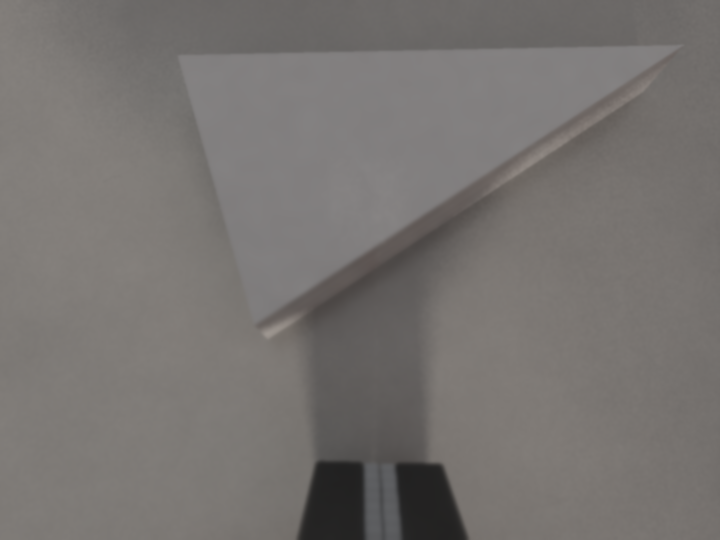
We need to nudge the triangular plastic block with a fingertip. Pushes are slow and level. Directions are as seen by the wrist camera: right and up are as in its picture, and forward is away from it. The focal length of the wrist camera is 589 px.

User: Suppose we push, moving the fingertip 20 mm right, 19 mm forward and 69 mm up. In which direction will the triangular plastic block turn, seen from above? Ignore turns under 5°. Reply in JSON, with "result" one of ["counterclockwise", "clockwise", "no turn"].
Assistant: {"result": "counterclockwise"}

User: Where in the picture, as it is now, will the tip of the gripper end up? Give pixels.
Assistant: (491, 55)
